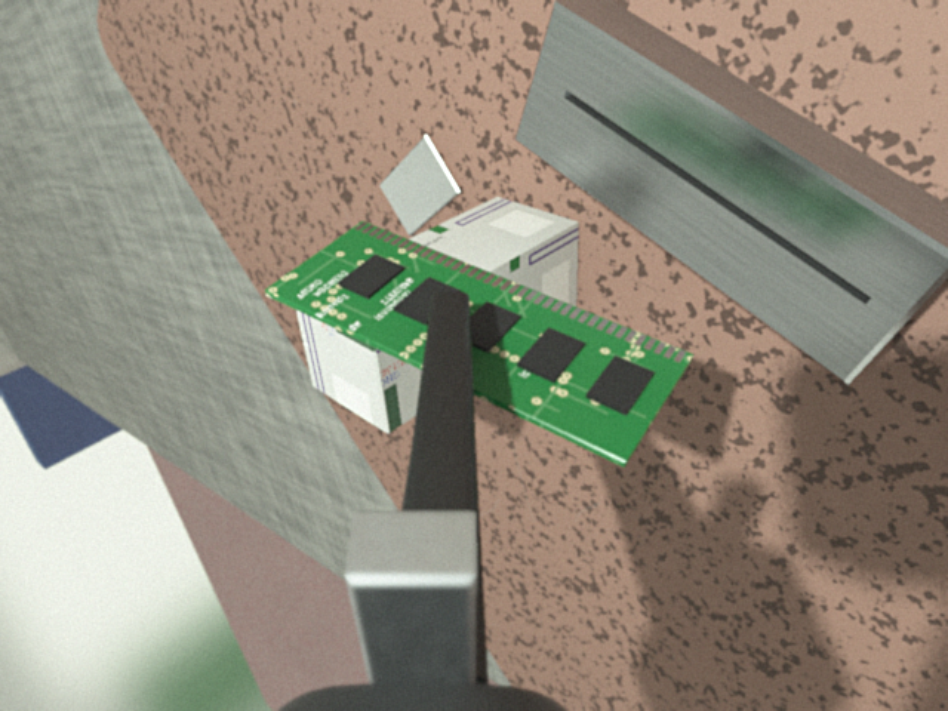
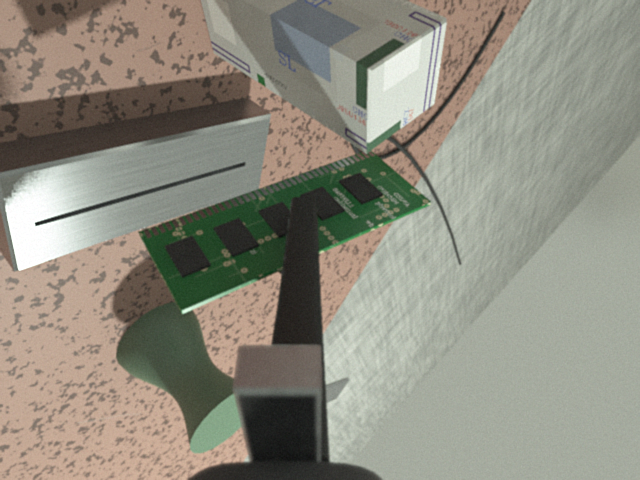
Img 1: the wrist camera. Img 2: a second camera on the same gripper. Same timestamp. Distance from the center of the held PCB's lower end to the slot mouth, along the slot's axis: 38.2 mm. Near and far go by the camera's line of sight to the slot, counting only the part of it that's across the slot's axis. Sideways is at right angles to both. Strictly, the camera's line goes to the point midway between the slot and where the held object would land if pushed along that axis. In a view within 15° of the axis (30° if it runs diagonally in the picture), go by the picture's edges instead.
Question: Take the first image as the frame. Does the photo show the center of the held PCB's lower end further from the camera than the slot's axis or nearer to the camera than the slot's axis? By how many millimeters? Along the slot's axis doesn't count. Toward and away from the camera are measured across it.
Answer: further, 24.5 mm
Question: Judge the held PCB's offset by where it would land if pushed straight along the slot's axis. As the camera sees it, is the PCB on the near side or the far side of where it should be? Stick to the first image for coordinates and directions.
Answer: the far side
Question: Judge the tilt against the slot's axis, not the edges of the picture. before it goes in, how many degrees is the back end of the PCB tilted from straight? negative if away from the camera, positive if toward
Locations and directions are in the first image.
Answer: +5°
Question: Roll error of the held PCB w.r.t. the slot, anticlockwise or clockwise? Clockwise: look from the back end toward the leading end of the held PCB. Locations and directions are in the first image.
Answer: anticlockwise
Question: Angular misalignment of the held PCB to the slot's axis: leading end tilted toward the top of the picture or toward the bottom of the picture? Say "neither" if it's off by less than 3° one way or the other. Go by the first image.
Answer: up
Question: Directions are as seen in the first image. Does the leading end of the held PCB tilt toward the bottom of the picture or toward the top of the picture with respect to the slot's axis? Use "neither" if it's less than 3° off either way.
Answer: up
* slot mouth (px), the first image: (703, 188)
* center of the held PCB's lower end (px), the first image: (512, 283)
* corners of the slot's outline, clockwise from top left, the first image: (571, 93), (865, 293), (859, 300), (568, 100)
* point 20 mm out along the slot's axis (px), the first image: (651, 220)
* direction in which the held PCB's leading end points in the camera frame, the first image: [0.54, -0.56, 0.63]
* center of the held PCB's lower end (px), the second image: (265, 187)
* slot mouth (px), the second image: (155, 189)
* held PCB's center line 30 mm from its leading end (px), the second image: (317, 248)
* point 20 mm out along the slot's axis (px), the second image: (187, 221)
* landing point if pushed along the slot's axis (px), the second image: (194, 130)
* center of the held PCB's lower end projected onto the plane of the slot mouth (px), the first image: (618, 221)
